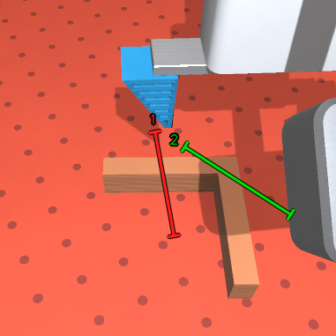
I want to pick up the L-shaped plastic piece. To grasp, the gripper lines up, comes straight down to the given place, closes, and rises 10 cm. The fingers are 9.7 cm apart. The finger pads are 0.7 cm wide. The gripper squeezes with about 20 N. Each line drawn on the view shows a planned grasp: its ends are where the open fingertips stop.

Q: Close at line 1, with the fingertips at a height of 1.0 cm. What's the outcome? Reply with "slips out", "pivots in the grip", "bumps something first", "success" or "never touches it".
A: success
